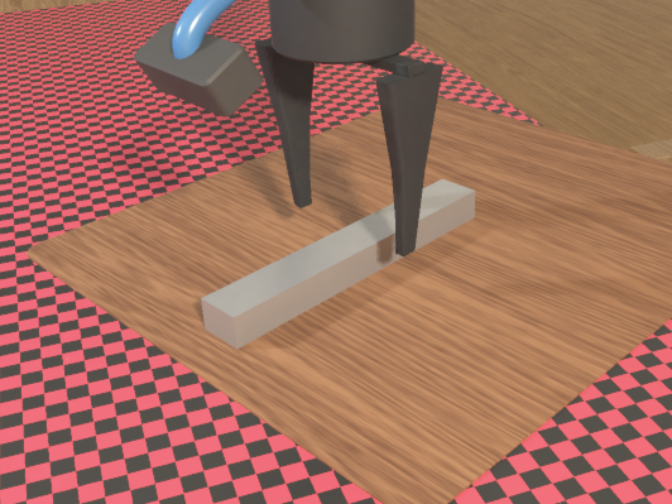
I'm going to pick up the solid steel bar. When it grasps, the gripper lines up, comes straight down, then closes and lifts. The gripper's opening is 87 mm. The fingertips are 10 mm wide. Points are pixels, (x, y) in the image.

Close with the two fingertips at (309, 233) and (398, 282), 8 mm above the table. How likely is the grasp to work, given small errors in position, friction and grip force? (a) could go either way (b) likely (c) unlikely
b
